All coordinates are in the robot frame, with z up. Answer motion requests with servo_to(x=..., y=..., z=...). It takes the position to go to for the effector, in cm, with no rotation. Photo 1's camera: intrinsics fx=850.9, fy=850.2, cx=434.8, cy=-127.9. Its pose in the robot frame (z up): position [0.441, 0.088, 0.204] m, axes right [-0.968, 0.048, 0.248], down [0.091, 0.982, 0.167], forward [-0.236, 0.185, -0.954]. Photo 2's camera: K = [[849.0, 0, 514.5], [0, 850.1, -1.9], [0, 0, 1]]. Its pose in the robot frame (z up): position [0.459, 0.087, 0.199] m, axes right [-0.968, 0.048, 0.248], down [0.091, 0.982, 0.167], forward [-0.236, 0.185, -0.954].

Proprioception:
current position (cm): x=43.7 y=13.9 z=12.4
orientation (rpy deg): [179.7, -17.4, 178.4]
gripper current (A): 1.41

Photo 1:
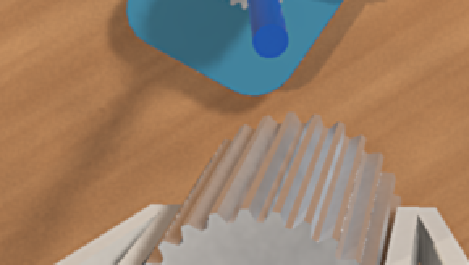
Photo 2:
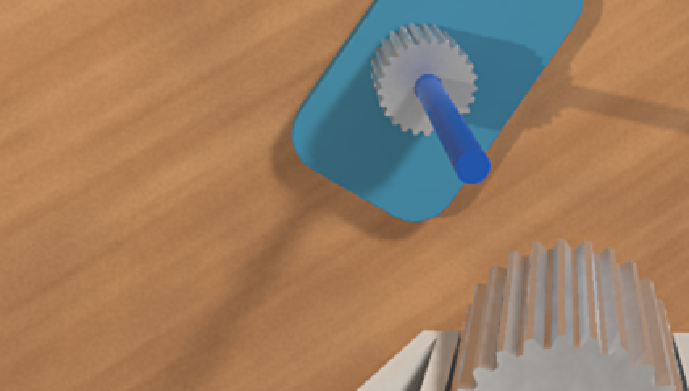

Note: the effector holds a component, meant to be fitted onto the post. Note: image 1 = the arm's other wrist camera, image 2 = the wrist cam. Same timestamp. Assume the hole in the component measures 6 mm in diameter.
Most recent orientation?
[179.7, -17.4, 178.4]
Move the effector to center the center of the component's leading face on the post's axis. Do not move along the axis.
servo_to(x=43.7, y=13.9, z=12.4)
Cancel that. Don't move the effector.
servo_to(x=43.7, y=13.9, z=12.4)
